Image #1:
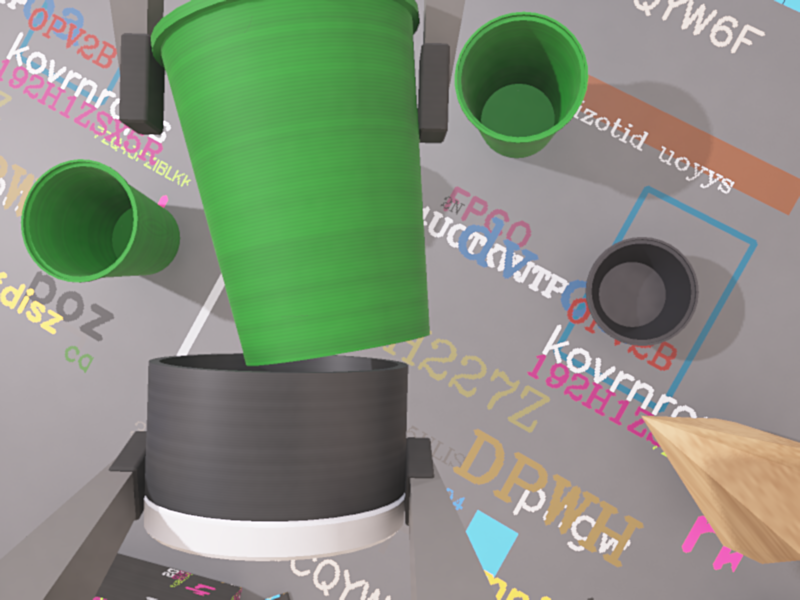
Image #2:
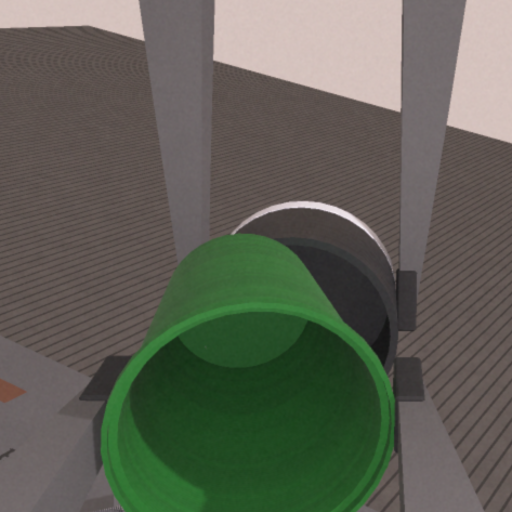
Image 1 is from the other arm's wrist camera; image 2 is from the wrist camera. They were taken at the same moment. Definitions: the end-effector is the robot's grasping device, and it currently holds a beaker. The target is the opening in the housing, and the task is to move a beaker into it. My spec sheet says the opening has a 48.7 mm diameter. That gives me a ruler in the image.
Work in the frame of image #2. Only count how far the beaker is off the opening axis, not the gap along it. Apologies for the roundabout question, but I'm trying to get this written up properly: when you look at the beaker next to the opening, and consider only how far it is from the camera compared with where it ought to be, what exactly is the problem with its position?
It's too close to the camera
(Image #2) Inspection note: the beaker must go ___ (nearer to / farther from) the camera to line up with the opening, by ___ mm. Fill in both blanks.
Farther from, 6.3 mm
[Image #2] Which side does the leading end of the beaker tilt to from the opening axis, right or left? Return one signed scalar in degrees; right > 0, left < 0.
-10
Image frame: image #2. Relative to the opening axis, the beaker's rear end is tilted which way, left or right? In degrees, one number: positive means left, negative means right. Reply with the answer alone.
-10
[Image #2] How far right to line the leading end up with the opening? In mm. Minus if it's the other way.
14.9
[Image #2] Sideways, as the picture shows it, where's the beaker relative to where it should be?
Too far left
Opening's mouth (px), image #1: [281, 361]
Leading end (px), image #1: [339, 349]
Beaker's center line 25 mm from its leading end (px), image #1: [318, 222]
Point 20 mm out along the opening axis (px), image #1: [284, 265]
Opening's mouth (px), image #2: [294, 335]
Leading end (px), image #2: [241, 303]
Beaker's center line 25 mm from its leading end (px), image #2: [245, 346]
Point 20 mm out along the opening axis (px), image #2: [286, 372]
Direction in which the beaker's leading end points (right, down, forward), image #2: [-0.23, -0.29, 0.93]
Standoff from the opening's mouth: 3.5 mm
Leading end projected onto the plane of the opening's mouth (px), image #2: [243, 297]
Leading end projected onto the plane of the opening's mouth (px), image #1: [338, 367]
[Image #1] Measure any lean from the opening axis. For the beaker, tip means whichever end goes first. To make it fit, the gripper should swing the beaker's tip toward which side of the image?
Left
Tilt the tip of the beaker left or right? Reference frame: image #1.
Left
